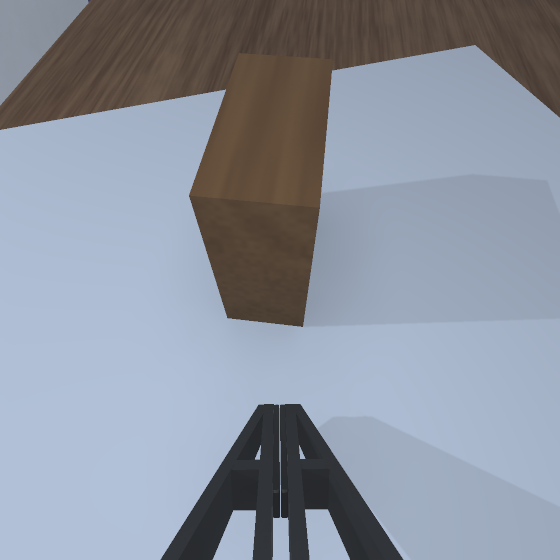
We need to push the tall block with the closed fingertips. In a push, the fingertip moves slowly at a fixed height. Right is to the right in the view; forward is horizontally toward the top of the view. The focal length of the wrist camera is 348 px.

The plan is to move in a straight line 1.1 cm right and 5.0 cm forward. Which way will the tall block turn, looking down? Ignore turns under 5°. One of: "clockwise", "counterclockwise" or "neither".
counterclockwise
